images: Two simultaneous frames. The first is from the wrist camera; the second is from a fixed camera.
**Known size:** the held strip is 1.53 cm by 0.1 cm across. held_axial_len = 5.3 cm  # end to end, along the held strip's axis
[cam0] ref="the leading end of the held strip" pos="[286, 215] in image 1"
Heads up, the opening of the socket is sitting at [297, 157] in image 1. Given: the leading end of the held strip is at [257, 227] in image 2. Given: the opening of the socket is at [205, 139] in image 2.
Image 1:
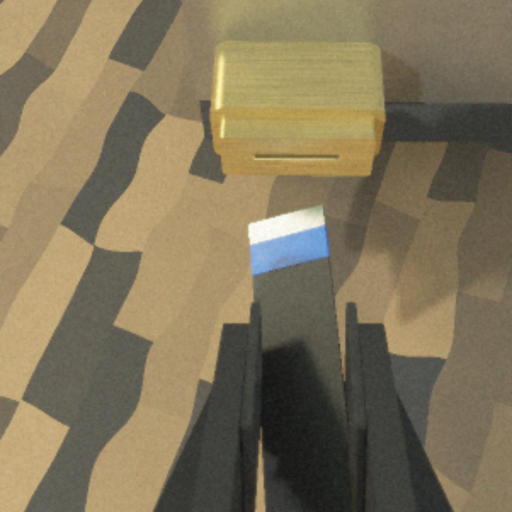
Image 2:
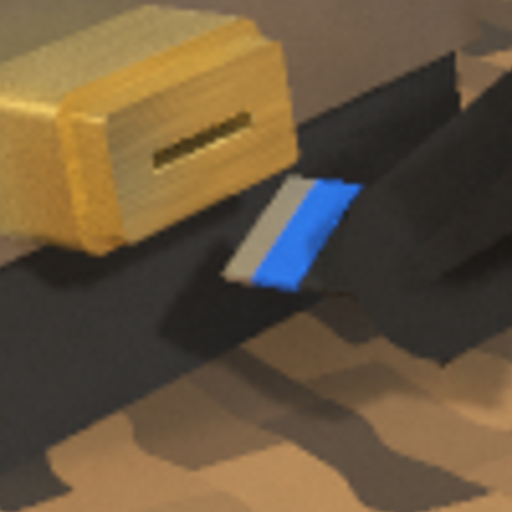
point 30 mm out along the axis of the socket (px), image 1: [296, 318]
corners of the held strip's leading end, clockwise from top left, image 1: [248, 224], [322, 204], [324, 206], [251, 226]
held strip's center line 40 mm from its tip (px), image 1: [305, 446]
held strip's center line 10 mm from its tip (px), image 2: [330, 237]
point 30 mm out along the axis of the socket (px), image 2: [412, 174]
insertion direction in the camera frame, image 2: [-0.81, -0.25, 0.53]
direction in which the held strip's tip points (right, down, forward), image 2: [-0.86, -0.21, 0.46]
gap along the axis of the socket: 7.9 mm
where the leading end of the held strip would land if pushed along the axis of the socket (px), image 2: [206, 217]
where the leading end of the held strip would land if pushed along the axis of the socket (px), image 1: [286, 178]
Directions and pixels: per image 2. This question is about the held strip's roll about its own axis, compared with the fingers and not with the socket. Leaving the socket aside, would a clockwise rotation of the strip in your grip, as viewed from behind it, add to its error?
No
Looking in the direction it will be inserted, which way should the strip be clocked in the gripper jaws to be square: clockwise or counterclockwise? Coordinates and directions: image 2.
Clockwise
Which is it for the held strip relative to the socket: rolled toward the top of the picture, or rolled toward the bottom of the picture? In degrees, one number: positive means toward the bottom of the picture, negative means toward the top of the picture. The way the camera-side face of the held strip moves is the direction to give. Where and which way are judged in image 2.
24
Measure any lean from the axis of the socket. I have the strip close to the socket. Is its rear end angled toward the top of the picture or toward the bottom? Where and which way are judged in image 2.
Top
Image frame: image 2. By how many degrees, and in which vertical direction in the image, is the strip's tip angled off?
2° down
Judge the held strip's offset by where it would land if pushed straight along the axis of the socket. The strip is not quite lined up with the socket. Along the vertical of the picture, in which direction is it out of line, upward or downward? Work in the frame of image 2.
Downward
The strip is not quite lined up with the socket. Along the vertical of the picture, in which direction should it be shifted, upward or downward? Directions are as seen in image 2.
Upward
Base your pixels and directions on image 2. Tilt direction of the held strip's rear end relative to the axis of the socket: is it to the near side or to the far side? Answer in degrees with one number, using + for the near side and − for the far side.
-5
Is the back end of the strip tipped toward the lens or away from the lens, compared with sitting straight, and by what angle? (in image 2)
Away from the lens, 5°
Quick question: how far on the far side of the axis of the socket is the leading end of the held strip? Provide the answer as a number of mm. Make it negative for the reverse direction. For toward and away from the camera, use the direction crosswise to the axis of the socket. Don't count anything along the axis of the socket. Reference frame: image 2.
1.9
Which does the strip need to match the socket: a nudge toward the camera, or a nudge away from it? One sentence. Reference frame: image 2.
It needs a nudge toward the camera.
